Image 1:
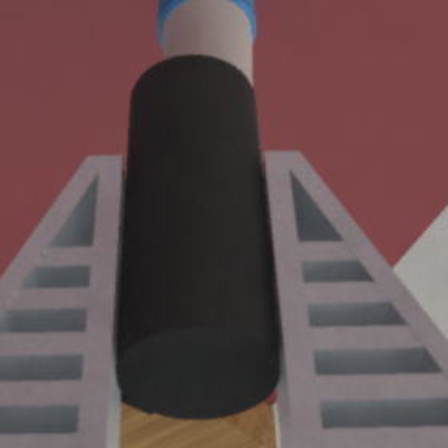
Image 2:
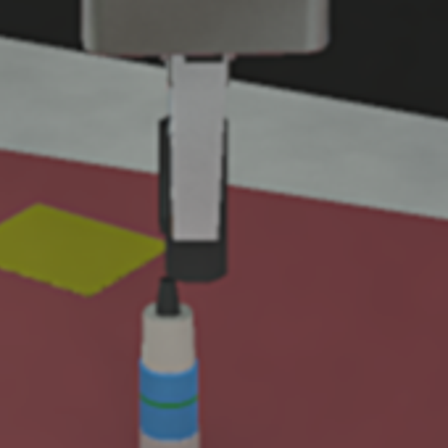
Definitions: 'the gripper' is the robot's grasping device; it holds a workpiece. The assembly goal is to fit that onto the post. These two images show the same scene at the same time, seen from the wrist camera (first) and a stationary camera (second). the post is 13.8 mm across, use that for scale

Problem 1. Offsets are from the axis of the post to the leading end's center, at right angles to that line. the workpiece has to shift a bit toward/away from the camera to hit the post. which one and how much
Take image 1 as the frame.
away, 7.5 mm

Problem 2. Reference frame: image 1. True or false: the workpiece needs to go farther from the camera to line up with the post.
True

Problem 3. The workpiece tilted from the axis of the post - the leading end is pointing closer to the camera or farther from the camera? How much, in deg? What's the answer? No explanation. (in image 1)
0°
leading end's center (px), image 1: (192, 103)
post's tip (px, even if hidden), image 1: (211, 138)
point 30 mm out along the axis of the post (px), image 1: (218, 315)
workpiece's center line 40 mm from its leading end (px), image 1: (197, 361)
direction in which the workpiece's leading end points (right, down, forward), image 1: [0.00, -0.71, 0.71]
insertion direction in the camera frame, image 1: [-0.01, -0.71, 0.71]
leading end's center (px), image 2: (196, 270)
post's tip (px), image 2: (167, 279)
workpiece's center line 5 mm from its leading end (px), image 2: (196, 253)
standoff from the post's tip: 1.2 mm
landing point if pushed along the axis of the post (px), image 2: (196, 274)
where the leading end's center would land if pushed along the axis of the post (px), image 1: (192, 97)
